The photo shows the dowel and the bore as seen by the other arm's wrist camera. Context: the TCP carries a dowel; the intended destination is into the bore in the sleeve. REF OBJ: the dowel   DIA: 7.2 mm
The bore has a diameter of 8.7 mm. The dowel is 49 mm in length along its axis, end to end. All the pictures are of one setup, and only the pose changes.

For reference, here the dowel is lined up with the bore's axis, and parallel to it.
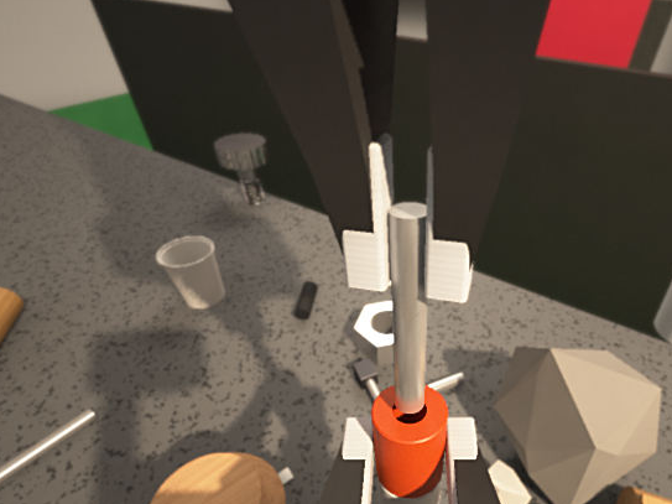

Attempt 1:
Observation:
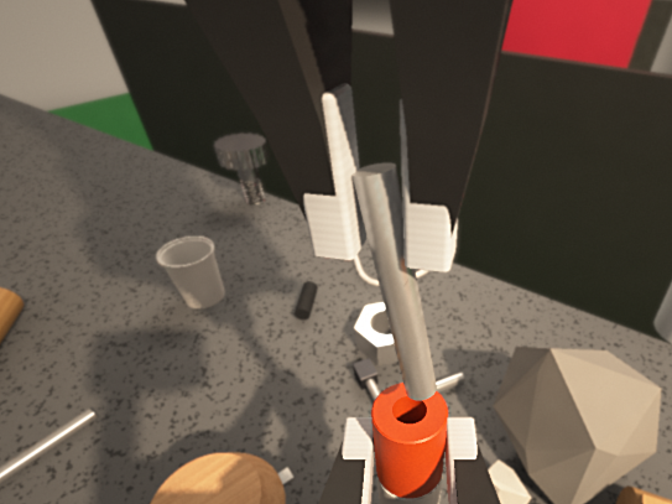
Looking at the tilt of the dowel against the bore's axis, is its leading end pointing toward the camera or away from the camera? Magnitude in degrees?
Toward, 3°
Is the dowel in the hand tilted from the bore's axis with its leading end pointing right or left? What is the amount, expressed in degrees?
Right, 10°
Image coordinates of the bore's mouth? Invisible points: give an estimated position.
[409, 409]
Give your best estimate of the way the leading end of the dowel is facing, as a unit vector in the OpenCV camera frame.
[0.17, 0.82, 0.54]
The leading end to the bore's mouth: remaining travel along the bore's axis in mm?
10.5 mm

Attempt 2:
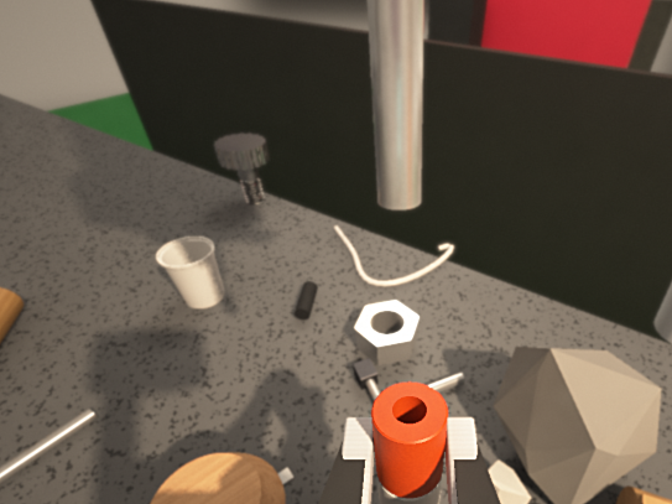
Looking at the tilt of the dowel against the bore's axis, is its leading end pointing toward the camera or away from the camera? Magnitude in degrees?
0°
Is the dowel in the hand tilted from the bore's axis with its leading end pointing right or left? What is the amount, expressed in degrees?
0°
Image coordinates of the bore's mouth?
[409, 409]
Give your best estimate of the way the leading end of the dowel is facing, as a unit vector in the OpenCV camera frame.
[0.00, 0.81, 0.59]
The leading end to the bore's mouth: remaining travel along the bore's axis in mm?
53.7 mm
